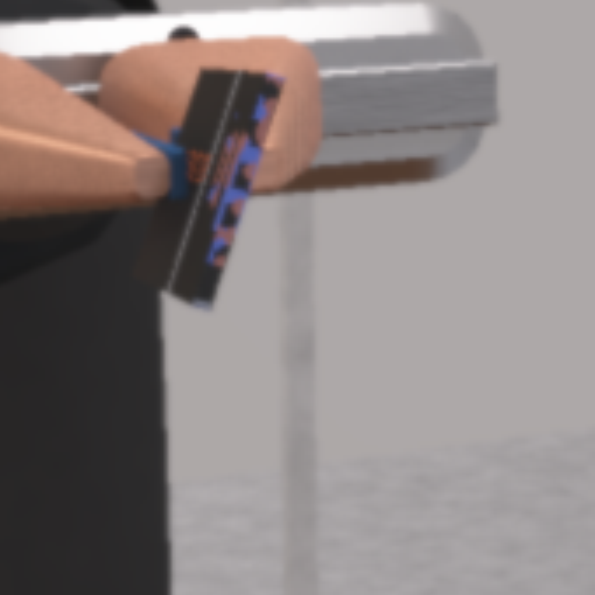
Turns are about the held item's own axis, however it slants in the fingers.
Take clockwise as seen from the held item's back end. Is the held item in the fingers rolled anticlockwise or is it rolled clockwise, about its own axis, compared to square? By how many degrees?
anticlockwise, 20 deg
